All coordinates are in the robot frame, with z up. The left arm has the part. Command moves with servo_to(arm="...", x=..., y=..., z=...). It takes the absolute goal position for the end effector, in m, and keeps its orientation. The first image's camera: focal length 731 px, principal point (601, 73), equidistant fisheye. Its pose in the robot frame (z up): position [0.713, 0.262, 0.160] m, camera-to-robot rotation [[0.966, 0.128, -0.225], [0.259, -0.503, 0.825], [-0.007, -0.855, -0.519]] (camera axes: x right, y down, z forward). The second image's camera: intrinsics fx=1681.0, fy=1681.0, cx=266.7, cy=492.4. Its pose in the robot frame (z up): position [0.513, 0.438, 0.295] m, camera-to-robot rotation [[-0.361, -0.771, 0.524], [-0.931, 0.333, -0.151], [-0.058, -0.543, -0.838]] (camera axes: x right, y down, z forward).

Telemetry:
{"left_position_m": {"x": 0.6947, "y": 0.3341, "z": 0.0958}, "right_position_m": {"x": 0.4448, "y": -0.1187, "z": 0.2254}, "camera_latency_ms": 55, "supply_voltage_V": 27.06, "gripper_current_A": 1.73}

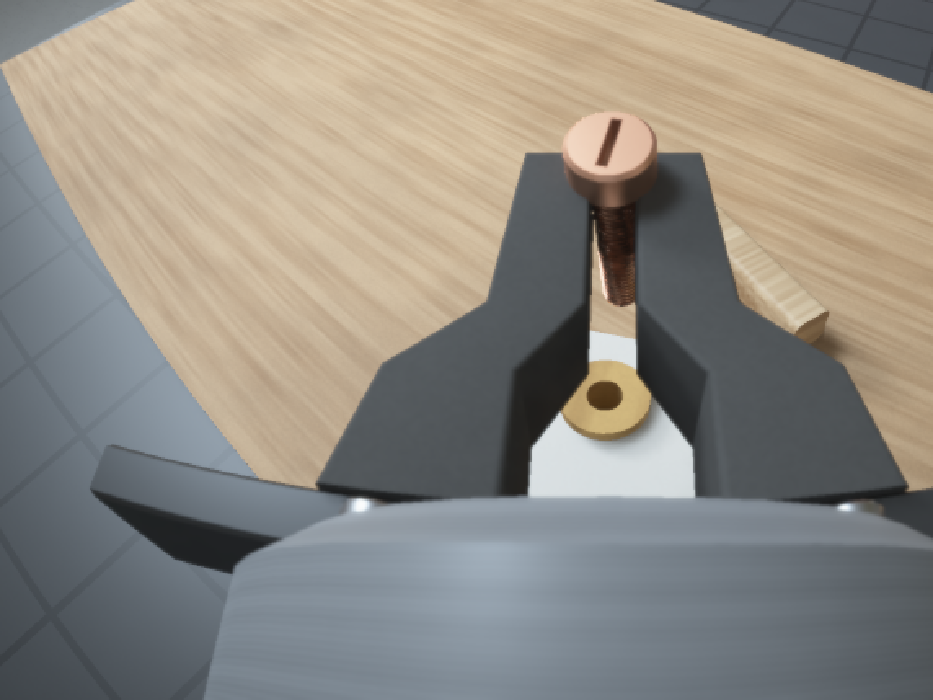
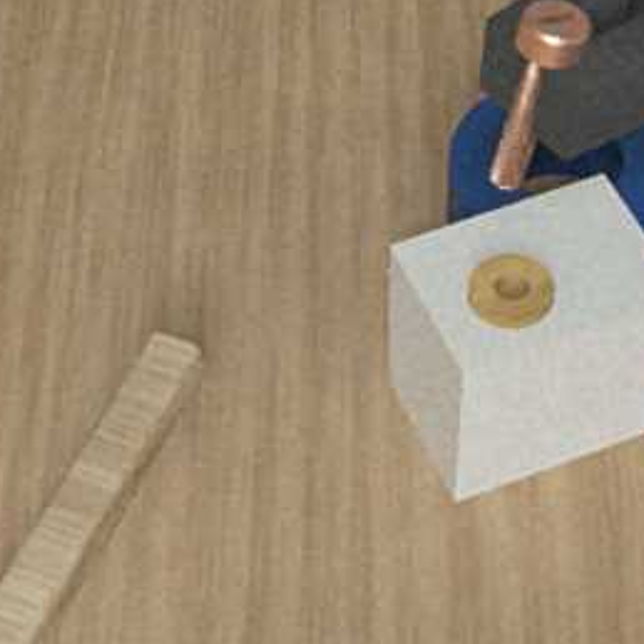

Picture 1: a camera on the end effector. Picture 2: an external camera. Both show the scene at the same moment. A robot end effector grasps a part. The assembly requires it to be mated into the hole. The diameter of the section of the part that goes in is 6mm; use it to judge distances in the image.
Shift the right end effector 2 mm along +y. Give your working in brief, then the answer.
Now at {"x": 0.4448, "y": -0.1187, "z": 0.2254}
Move by {"x": 0.0000, "y": 0.0020, "z": 0.0000}
x: 0.4448 + 0.0000 = 0.4448
y: -0.1187 + 0.0020 = -0.1167
z: 0.2254 + 0.0000 = 0.2254
Answer: servo_to(arm="right", x=0.4448, y=-0.1167, z=0.2254)
